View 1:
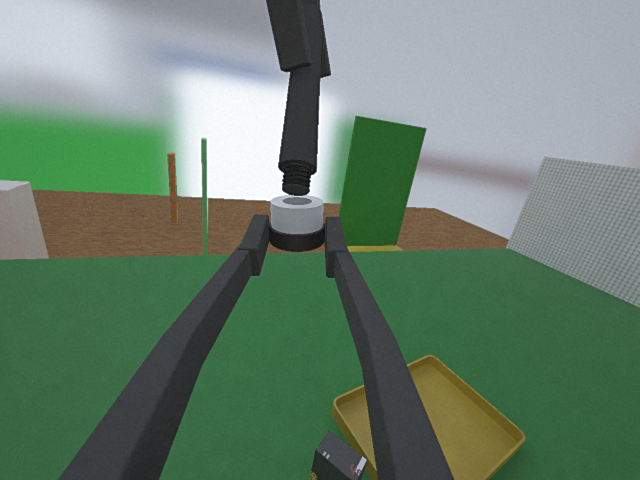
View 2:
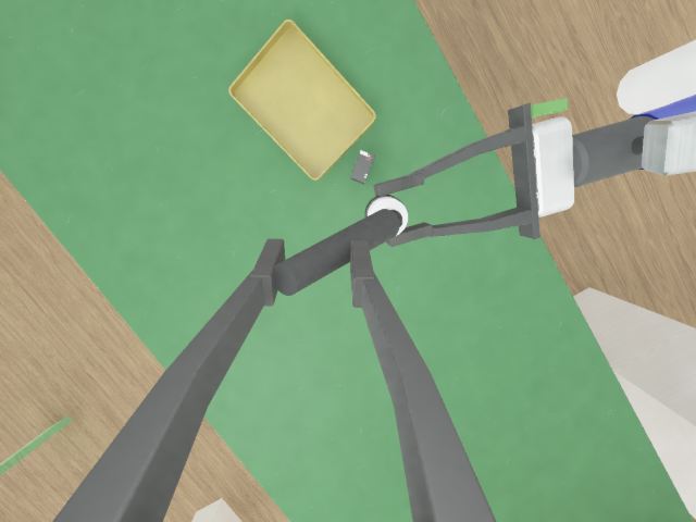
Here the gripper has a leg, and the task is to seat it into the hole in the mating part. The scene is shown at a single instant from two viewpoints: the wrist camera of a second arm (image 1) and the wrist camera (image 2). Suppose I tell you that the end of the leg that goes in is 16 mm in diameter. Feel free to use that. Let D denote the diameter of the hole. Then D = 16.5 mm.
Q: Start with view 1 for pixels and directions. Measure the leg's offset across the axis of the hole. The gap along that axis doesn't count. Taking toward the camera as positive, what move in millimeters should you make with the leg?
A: -3 mm
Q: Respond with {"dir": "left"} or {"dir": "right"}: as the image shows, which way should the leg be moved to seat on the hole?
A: {"dir": "right"}
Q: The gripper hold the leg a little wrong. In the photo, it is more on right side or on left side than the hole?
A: Left side
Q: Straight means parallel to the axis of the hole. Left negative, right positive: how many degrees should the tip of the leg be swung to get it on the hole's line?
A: 4°
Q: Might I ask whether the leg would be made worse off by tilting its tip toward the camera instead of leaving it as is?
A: Yes
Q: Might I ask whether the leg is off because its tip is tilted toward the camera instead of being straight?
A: Yes
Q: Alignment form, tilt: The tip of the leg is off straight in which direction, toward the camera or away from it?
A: The tip is off straight by 34° toward the camera.
